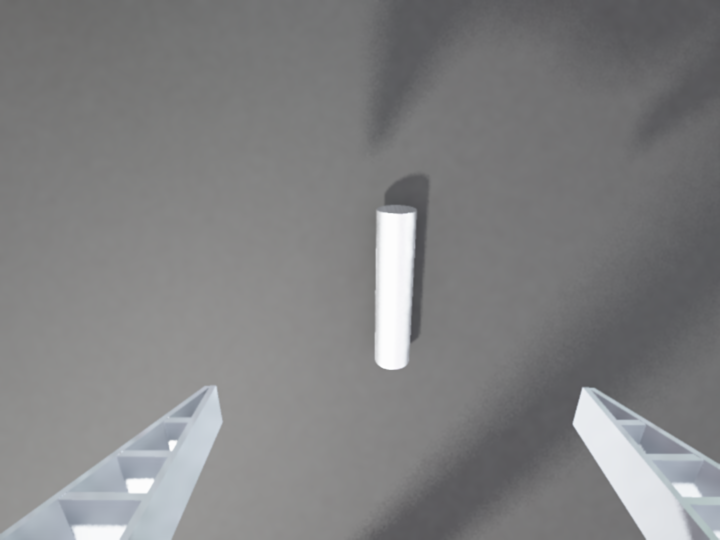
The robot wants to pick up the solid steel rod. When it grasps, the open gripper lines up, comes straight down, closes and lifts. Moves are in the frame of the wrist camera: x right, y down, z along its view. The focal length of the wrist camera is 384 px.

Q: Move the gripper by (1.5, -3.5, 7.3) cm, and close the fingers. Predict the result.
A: It's held firmly, and lifts cleanly.
